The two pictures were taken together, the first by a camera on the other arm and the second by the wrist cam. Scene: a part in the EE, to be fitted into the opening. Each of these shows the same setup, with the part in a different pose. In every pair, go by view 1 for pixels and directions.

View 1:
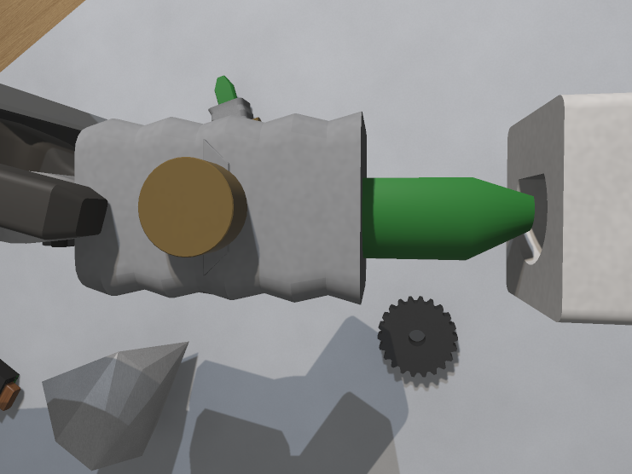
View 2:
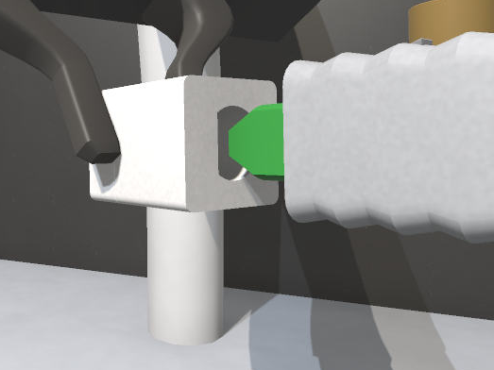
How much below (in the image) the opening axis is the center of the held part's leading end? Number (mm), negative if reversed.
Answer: 0

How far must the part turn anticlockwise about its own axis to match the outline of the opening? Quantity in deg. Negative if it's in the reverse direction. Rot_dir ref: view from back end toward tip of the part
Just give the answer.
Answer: 0.0

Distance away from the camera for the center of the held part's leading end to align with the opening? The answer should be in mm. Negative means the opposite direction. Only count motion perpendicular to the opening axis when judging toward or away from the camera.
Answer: 0

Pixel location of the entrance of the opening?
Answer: [529, 209]

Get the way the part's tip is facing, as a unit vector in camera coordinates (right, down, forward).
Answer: [0.98, 0.01, -0.18]

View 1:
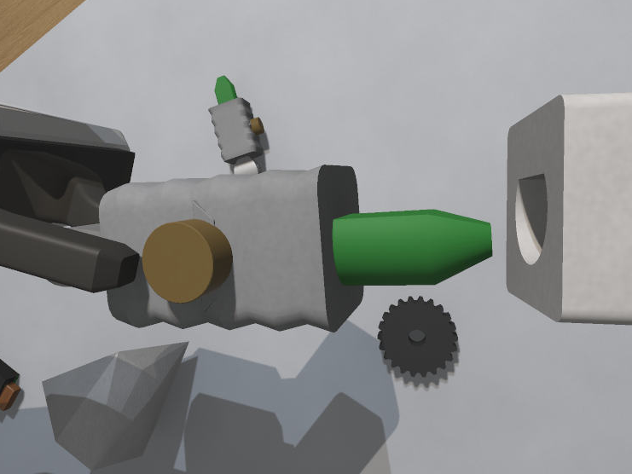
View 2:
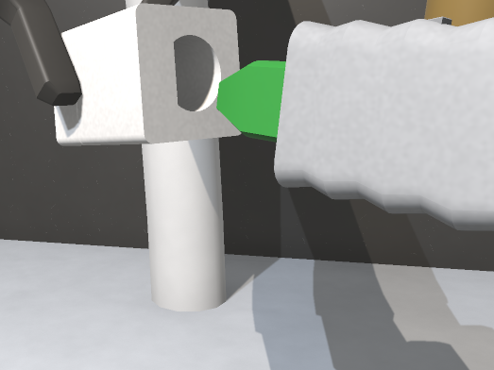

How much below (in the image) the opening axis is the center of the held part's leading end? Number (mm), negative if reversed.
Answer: 3

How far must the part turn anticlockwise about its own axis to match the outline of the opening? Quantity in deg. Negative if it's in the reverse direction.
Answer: 3.8

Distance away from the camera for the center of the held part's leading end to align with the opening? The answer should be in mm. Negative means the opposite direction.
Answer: -4

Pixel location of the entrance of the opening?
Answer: [529, 209]

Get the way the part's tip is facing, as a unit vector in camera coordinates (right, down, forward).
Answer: [0.94, -0.05, -0.34]

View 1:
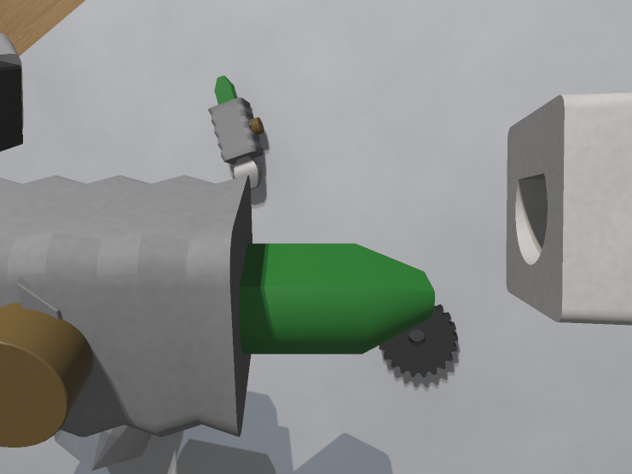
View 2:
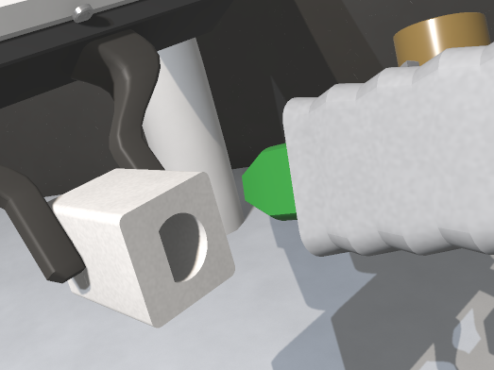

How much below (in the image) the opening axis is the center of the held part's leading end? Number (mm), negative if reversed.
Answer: 9

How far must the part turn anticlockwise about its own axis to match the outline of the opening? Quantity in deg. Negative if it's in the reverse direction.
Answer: 20.2

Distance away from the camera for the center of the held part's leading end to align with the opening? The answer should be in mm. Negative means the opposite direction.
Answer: 8

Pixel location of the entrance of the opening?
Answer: [529, 209]

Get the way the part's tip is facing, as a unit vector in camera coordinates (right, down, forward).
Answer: [1.00, 0.00, 0.00]
